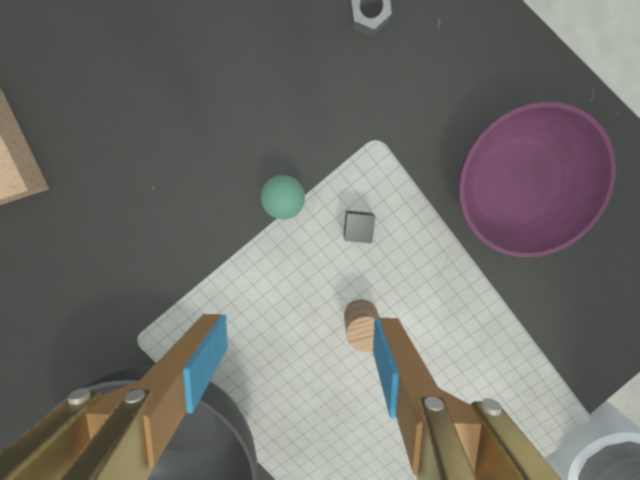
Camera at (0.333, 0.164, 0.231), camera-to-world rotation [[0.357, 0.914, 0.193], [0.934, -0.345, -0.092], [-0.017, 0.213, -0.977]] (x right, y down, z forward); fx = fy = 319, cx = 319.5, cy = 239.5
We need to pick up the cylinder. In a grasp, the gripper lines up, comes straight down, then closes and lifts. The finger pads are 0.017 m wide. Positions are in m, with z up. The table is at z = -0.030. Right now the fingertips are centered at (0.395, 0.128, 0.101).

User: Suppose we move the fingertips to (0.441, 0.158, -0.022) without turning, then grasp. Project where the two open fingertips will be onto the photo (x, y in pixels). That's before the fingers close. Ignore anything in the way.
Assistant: (325, 294) and (403, 296)

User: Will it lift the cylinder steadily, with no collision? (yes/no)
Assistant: no
